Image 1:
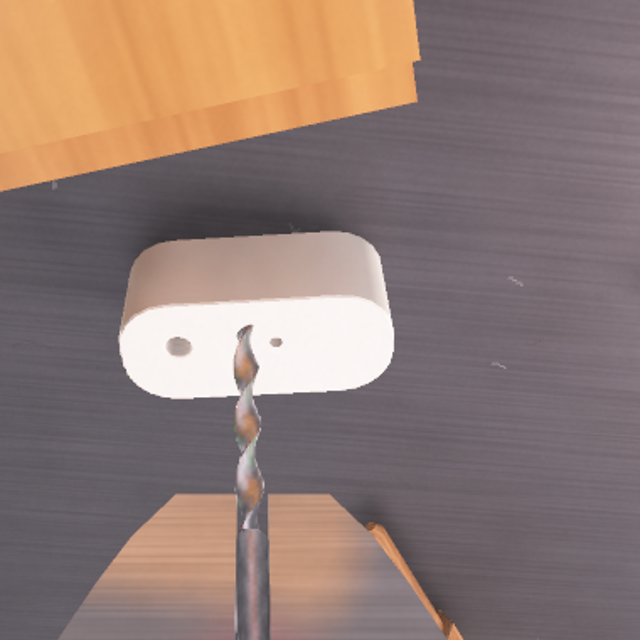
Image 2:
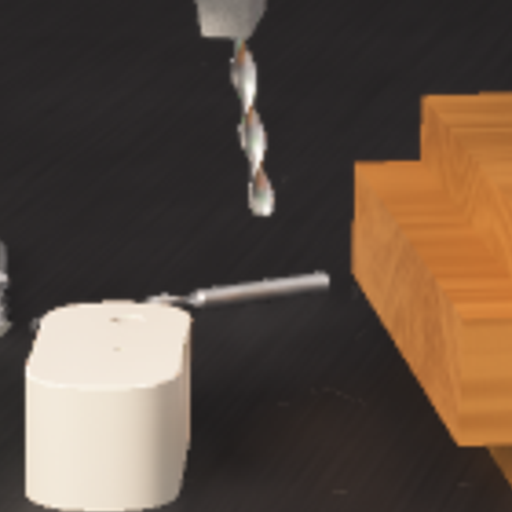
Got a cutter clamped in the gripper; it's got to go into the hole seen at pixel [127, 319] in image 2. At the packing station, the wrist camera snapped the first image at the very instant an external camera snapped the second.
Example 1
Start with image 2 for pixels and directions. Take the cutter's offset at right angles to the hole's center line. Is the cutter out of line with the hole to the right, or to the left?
right

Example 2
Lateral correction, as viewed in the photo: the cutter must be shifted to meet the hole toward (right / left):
Left

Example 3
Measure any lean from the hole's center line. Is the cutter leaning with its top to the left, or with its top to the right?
Top to the left

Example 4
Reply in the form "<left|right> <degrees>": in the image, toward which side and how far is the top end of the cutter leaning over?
left 9

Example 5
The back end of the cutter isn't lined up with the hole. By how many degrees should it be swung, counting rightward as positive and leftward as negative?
+9°

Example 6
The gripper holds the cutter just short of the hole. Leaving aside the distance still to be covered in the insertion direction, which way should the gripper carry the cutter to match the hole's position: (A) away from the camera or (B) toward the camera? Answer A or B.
A
